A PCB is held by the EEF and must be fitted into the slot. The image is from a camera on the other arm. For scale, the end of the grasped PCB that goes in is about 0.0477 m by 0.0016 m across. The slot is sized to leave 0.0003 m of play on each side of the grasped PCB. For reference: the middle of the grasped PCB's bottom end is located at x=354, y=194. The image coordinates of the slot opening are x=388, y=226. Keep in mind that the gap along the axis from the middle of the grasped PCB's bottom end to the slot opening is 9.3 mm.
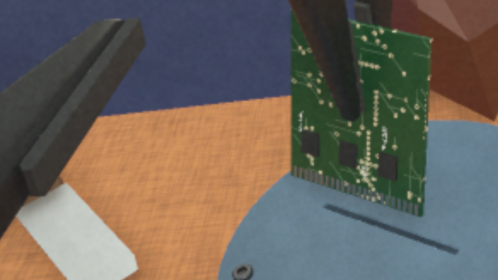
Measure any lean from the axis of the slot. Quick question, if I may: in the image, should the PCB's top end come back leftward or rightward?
It should come back 10° leftward.

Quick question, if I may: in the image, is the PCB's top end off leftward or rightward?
It is off 10° rightward.
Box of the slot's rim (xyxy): [323, 202, 458, 253]
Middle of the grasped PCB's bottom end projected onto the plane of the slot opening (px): x=358, y=216

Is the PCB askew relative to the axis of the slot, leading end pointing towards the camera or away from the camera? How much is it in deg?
11° towards

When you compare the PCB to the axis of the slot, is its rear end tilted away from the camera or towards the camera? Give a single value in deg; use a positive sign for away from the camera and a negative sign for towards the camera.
11

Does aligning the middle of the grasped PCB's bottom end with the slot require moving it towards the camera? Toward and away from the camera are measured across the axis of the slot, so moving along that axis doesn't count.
Yes

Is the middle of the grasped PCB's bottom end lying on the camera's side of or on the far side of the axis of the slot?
Far side

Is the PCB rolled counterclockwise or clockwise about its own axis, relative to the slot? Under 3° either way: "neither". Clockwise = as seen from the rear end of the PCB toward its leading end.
neither

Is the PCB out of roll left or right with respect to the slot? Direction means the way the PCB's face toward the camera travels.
Right
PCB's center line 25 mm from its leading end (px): x=356, y=120
